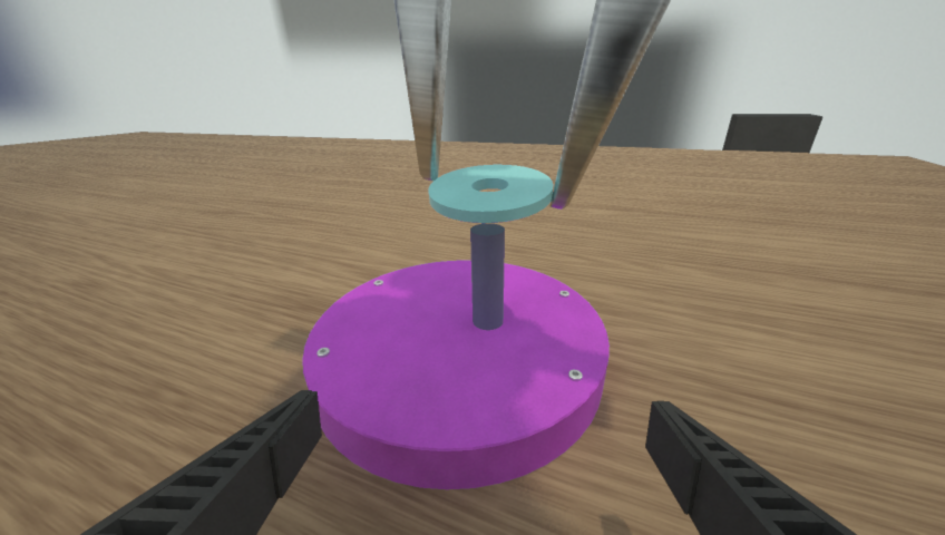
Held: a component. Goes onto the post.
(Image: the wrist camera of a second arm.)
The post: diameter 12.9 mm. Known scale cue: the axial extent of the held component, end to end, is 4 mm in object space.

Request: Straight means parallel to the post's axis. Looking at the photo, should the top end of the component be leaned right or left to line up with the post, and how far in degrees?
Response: Right, 2°
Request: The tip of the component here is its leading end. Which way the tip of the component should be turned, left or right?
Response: It should be turned to the left.
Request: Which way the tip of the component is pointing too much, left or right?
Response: It points too much to the right.
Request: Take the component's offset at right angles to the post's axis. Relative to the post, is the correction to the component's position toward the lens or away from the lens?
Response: Toward the lens
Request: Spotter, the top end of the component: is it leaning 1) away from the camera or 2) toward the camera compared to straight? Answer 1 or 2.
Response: 2
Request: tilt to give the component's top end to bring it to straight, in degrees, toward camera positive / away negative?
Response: -7°
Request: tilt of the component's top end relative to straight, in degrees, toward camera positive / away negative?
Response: +7°
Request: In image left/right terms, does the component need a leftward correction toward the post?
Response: Yes
